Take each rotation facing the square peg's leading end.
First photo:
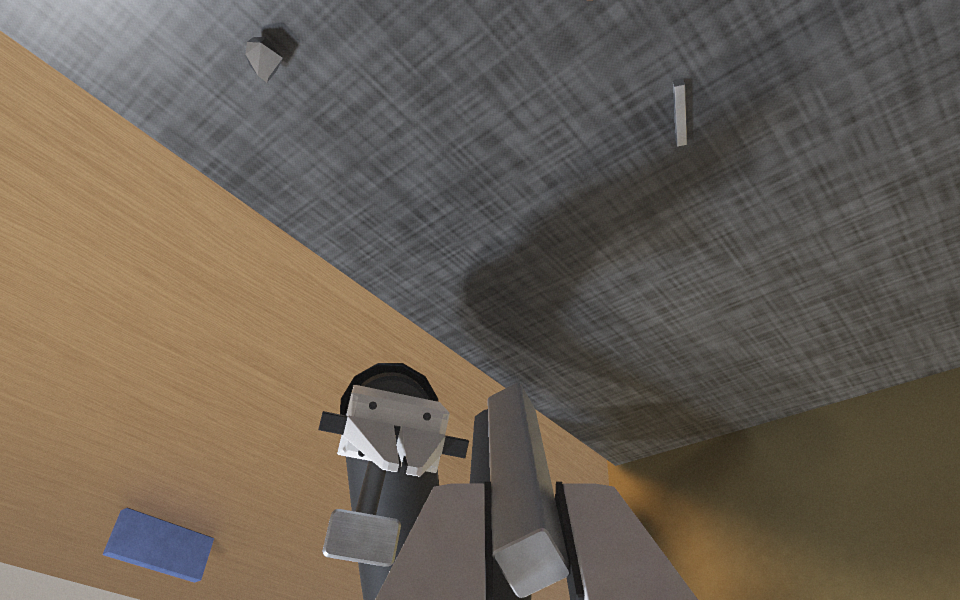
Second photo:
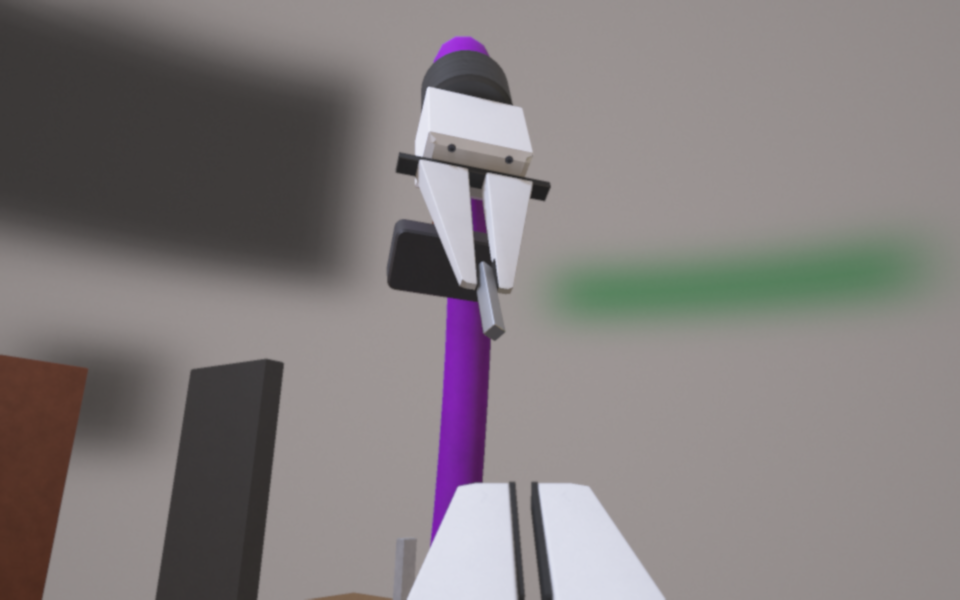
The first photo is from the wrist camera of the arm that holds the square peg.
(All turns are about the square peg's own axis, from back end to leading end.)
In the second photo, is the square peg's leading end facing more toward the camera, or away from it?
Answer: toward

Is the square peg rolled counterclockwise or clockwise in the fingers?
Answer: clockwise
